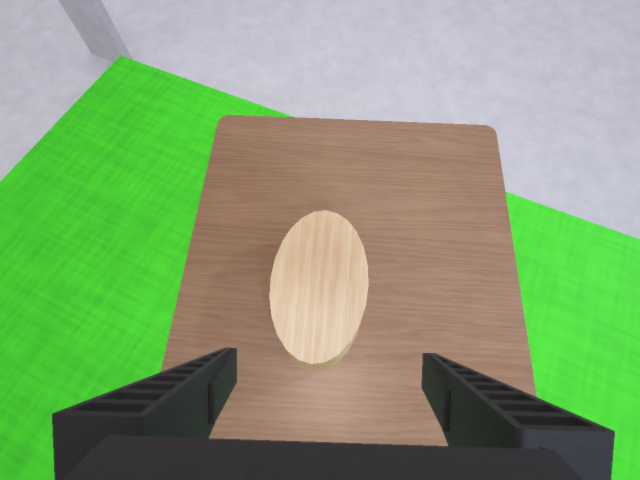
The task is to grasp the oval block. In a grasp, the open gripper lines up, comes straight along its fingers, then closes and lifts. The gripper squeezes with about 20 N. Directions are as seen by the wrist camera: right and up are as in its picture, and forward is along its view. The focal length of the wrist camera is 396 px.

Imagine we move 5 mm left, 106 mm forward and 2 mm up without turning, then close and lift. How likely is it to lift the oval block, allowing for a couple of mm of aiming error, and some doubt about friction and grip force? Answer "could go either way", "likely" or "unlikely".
could go either way

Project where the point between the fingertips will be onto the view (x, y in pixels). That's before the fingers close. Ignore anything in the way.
(317, 312)

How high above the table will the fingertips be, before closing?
36 mm

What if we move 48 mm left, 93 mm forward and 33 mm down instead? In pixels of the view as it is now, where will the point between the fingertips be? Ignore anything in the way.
(249, 372)

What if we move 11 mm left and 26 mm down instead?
(301, 432)
